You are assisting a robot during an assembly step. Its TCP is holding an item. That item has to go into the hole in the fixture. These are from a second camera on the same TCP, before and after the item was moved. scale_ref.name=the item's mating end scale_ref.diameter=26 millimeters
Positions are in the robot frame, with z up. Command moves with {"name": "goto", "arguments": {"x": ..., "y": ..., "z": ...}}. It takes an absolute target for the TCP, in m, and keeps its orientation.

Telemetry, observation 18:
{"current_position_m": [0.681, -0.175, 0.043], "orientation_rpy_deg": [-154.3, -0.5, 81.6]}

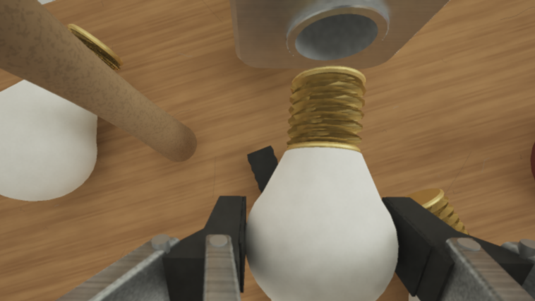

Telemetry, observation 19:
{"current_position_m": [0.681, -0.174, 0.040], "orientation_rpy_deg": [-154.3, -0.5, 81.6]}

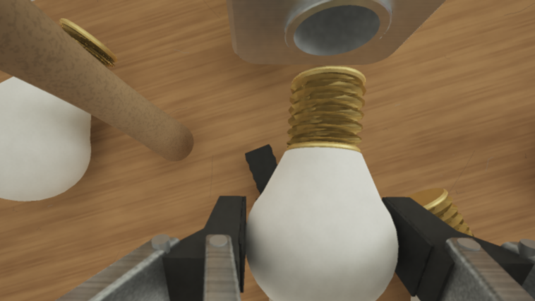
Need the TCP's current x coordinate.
0.681
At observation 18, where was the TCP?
[0.681, -0.175, 0.043]
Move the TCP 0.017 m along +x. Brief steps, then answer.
Now at [0.681, -0.174, 0.040]
Move by [0.017, 0.000, 0.000]
x: 0.681 + 0.017 = 0.698
y: -0.174 + 0.000 = -0.174
z: 0.040 + 0.000 = 0.040
Answer: {"name": "goto", "arguments": {"x": 0.698, "y": -0.174, "z": 0.040}}
